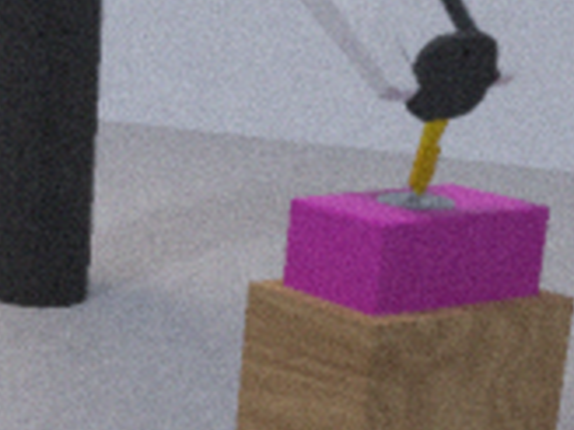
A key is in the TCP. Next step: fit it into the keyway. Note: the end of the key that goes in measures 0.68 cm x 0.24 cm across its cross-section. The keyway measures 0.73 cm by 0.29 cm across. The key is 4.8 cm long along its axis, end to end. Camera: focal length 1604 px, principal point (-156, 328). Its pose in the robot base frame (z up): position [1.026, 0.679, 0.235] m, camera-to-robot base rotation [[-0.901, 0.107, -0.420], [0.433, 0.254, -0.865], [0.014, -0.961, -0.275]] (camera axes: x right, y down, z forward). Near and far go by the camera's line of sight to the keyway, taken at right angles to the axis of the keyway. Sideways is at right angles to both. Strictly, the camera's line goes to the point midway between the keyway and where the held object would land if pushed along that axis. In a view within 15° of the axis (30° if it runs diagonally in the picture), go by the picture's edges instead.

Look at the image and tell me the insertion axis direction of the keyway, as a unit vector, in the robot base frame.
[0.00, 0.00, -1.00]

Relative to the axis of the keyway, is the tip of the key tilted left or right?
Left

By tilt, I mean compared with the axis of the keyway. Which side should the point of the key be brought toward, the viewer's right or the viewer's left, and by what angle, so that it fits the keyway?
The viewer's right, 8.0°

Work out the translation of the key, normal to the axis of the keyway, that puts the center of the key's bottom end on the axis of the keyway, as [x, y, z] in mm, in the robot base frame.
[-1.8, -2.2, 0.0]

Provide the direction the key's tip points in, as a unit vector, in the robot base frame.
[-0.12, -0.31, -0.94]

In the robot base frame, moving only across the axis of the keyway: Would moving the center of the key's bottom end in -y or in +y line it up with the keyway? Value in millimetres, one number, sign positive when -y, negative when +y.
2.2

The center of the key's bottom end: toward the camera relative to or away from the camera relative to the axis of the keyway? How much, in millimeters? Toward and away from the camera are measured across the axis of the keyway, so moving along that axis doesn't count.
Unclear from this view: probably between 7.0 mm toward and 15.0 mm away. A closer look or another angle would help.

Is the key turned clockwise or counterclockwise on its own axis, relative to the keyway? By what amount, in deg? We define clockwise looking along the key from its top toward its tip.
Hard to tell from this view: probably between 46.0 degrees clockwise and 16.0 degrees counterclockwise. I'd look again from closer, or from another side.

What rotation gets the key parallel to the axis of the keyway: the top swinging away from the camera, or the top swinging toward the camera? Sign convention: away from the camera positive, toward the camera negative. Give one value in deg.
17.9

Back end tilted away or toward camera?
toward
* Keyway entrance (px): (416, 199)
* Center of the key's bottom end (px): (418, 192)
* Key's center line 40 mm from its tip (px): (456, 60)
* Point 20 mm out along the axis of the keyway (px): (424, 127)
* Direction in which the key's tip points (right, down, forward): [-0.04, 0.81, 0.58]
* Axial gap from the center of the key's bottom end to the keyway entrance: 2.4 mm
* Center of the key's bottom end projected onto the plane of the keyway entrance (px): (417, 201)
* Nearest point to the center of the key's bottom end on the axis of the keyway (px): (417, 190)
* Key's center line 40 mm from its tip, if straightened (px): (434, 46)
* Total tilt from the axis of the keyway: 19.6 degrees
